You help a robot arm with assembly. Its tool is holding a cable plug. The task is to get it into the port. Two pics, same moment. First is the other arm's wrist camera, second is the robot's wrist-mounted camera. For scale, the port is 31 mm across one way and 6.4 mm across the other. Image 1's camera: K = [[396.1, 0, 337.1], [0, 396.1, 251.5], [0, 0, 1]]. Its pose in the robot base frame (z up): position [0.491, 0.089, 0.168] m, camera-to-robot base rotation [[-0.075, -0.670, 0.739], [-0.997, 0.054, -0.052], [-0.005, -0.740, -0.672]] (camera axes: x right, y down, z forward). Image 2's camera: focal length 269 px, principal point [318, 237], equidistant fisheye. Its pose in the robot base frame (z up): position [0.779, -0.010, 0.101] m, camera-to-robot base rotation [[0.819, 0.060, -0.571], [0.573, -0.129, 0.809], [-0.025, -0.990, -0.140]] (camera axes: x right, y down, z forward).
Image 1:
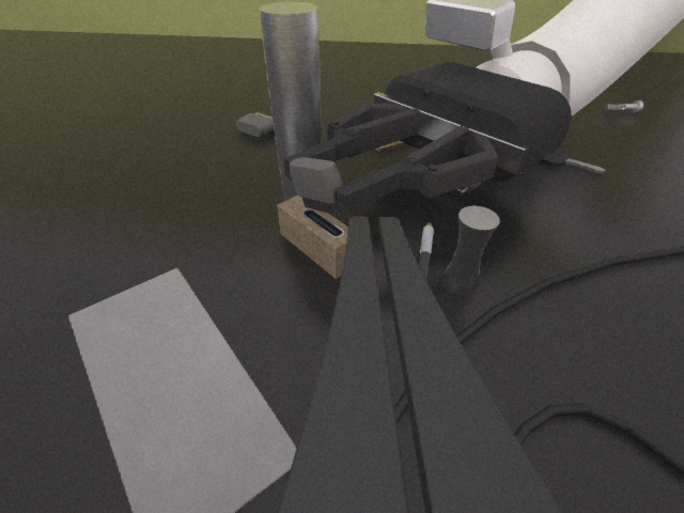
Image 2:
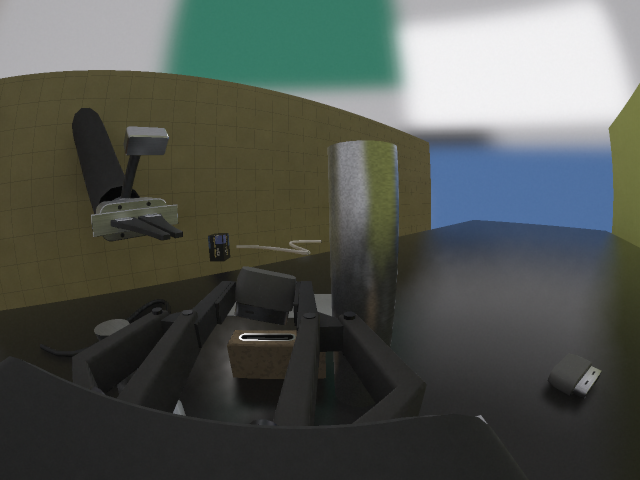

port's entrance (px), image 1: [322, 222]
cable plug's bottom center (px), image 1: [324, 209]
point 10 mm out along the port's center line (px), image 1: [322, 208]
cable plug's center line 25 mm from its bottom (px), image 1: [312, 168]
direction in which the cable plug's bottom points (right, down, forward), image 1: [0.23, 0.80, 0.56]
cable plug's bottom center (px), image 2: [260, 319]
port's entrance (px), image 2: [267, 337]
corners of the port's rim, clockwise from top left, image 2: [242, 334], [293, 334], [293, 339], [240, 339]
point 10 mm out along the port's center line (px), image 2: [265, 322]
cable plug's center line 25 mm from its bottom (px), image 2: [268, 277]
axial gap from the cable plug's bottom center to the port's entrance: 11 mm
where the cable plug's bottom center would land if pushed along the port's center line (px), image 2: [262, 336]
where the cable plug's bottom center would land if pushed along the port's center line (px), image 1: [324, 225]

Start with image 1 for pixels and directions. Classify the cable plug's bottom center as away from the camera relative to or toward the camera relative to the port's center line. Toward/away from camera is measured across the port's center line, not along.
toward

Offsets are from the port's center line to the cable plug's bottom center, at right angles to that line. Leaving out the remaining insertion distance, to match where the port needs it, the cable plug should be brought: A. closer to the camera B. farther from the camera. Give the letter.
B

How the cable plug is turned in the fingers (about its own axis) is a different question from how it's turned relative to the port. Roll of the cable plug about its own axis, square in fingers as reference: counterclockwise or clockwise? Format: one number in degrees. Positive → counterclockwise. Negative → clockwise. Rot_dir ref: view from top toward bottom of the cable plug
8

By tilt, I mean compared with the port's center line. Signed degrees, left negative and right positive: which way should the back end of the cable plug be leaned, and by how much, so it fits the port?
+13°

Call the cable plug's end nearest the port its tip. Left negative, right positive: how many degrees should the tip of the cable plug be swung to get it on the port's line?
-13°

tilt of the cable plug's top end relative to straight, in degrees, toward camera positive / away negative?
-8°

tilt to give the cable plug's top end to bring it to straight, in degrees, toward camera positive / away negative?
+8°

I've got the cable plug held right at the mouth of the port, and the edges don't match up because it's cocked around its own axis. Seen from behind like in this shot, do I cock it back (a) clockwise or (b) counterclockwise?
a

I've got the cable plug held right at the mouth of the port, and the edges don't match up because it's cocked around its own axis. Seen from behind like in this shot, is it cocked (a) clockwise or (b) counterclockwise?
b

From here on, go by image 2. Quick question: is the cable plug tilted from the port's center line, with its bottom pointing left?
yes

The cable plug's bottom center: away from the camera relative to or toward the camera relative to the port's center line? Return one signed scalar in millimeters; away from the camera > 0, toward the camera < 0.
1

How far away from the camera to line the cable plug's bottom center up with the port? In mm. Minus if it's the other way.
-1
